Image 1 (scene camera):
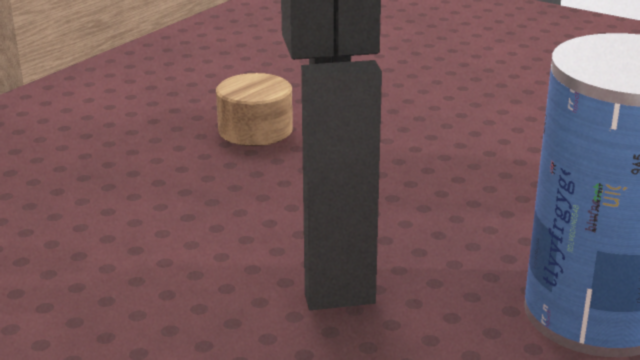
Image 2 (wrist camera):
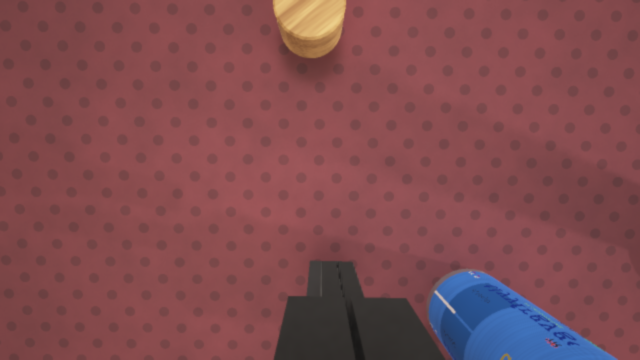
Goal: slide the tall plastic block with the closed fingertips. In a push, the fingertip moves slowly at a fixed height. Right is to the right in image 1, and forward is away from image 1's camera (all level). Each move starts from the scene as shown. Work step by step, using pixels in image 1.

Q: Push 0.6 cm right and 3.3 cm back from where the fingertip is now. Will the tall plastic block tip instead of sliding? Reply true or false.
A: Center of mass: (340, 190)
Path: (329, 130) to (343, 163)
The push is 7.4 cm up, and the edge of the base is 0.7 cm past the center of mass.
Tipping takes table friction over about 0.1, and most tables have more.
Answer: true

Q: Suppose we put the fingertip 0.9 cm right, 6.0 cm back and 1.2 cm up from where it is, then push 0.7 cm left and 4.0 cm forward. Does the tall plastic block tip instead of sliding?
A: Center of mass: (340, 190)
Path: (354, 169) to (335, 125)
The push is 8.6 cm up, and the edge of the base is 0.7 cm past the center of mass.
Tipping takes table friction over about 0.1, and most tables have more.
Answer: Yes.
